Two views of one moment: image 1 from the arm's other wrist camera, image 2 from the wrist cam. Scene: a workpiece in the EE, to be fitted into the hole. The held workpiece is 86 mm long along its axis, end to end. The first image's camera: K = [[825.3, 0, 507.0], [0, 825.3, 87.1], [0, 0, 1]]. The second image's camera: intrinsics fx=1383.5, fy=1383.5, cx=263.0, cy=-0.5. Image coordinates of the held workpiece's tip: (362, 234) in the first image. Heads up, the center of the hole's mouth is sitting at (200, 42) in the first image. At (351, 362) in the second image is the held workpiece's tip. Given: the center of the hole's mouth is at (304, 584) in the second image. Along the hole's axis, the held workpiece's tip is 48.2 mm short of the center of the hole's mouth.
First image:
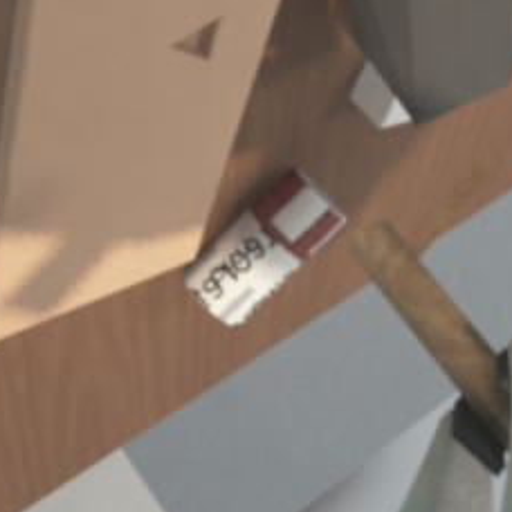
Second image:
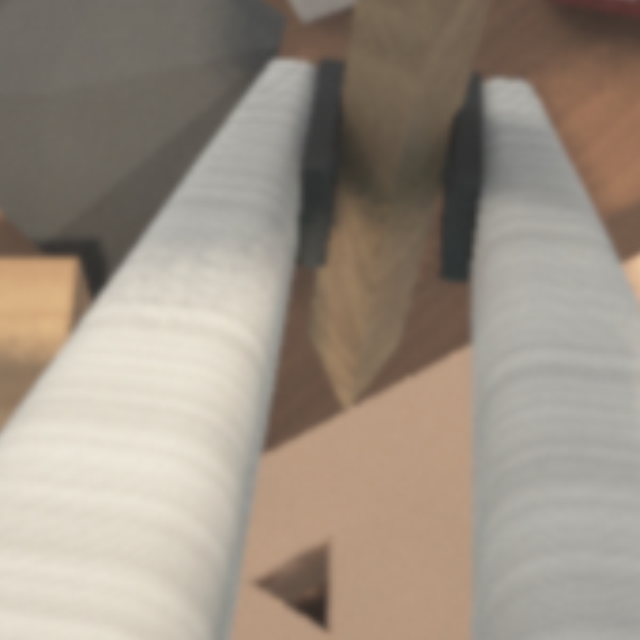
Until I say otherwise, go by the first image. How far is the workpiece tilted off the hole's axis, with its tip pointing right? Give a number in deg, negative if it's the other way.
3
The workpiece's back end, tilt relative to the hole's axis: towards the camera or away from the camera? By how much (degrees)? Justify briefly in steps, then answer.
Tip at (362, 234)
30 mm back along its center line: (467, 365)
If it were straight, that would be at (474, 357)
The difference has a component of 0.8 px away from the camera
At about 1.11 px/mm, that's 0.8 / 1.11 = 0.7 mm
Its back end leans asin(0.7 / 30) = 1° that way, so its tip points towards the camera
Final answer: Away, 1°
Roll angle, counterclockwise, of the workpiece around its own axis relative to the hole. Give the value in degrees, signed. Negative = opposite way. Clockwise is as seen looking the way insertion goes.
-35
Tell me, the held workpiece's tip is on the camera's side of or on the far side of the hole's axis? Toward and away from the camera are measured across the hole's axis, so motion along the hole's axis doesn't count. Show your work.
The first image: tip at (362, 234), hole at (200, 42)
The second image: tip at (351, 362), hole at (304, 584)
Let g be the gap along the axis, d the offset away from the first image's camera, and s the offset to the right in the first image
s ≈ -2.0 mm
In the first image it looks 43.7 mm out along the axis: 0.79 g + 0.62 d = 43.7
In the second image it looks 20.3 mm out along the axis: 0.26 g + 0.91 d + 0.34 s = 20.3
Solving: g = 48.0 mm, d = 9.3 mm
Final answer: Far side
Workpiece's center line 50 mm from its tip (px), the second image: (410, 74)
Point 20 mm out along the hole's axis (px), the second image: (303, 534)
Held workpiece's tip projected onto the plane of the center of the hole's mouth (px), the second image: (343, 516)
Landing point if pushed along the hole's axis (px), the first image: (212, 71)
